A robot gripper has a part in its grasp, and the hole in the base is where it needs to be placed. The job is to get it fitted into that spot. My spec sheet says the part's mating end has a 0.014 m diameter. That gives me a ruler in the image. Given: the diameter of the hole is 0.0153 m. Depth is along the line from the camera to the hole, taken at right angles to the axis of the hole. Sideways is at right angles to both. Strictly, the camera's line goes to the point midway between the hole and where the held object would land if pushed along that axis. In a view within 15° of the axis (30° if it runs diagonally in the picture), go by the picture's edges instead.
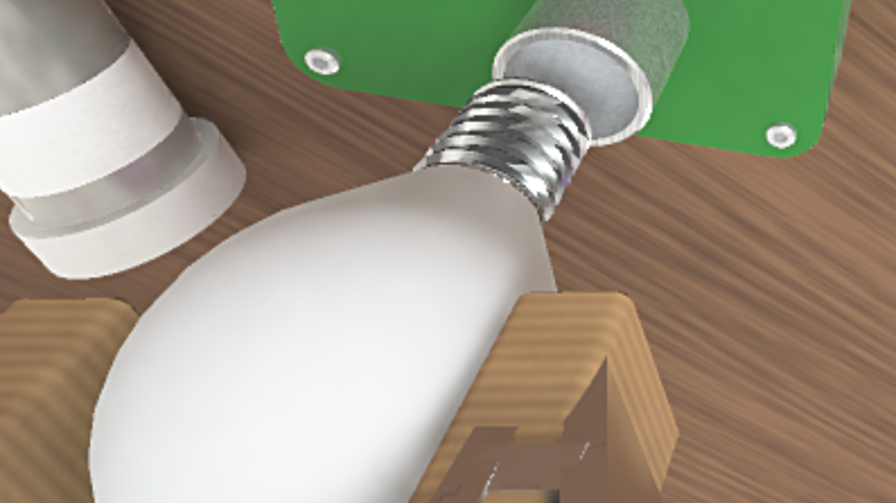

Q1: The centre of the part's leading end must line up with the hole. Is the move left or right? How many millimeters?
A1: 1.9 mm right
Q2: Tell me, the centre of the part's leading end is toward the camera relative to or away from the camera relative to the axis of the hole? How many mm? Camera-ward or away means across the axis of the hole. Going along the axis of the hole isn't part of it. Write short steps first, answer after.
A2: Leading end at x=533, y=120, hole at x=571, y=91
Gap along the axis ≈ 3.4 mm
Pushed straight in, it lands at x=546, y=100
Its miss has a component of 18.8 px away from the camera
Scale that way ≈ 6.22 px/mm
Offset = 18.8 / 6.22 = 3.0 mm
Final answer: 3.0 mm away
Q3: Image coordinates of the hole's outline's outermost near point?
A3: x=598, y=50
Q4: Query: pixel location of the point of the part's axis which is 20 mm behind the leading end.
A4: x=437, y=263
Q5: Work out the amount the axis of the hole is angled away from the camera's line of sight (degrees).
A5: 47
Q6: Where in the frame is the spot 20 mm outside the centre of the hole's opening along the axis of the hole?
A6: x=488, y=225
